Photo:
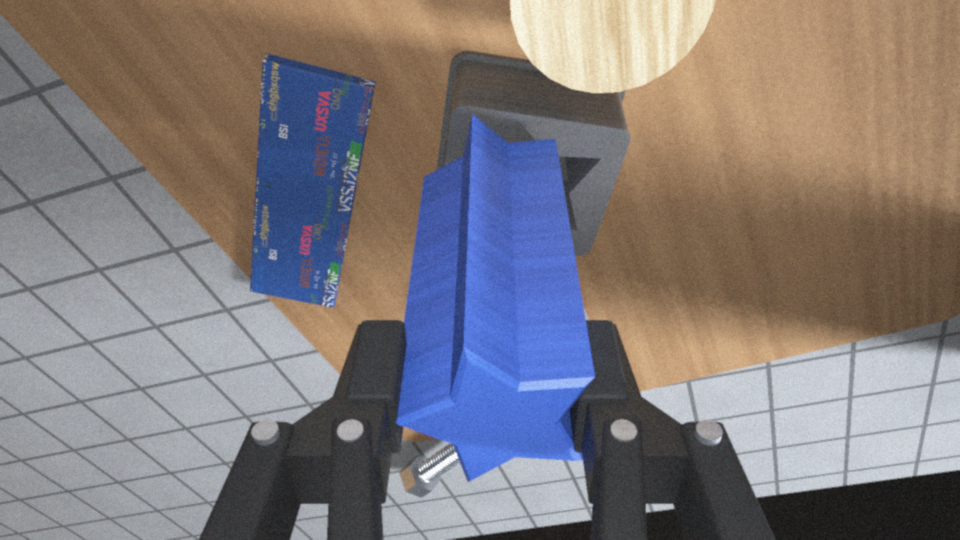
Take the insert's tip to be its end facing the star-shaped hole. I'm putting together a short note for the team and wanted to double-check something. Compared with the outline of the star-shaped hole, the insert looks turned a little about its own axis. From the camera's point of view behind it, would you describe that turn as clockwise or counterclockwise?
Counterclockwise

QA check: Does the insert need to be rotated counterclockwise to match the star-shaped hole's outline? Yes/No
No

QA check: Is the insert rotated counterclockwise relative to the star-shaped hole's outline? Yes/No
Yes

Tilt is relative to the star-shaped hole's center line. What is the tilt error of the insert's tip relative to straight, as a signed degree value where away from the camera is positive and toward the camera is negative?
+5°

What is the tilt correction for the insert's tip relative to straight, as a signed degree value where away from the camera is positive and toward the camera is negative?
-5°

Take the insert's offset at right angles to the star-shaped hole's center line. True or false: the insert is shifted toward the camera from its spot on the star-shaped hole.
True

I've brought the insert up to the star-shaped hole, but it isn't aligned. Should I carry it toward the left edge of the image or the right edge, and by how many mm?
The right edge, 10 mm

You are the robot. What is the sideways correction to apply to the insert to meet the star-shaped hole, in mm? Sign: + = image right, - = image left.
+10 mm
